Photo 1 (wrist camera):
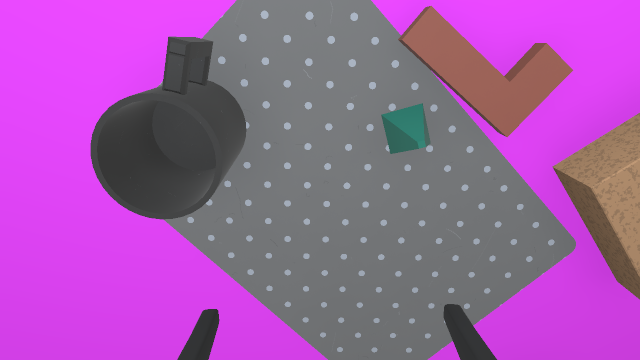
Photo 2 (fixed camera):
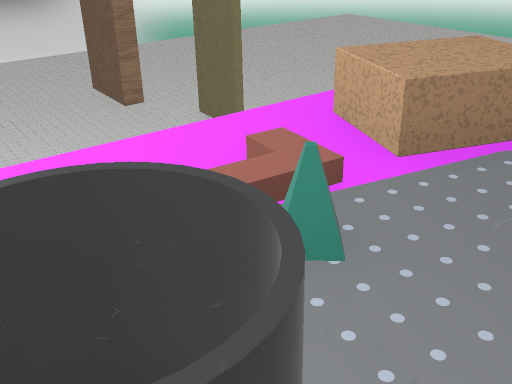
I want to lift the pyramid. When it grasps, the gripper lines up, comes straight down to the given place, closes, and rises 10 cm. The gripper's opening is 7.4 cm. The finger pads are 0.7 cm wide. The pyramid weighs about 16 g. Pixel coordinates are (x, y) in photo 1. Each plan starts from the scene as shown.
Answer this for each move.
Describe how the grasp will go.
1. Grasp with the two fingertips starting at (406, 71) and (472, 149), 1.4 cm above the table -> The fingers miss it, and close on air.
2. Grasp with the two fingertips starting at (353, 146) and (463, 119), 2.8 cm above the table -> It's held firmly, and lifts cleanly.
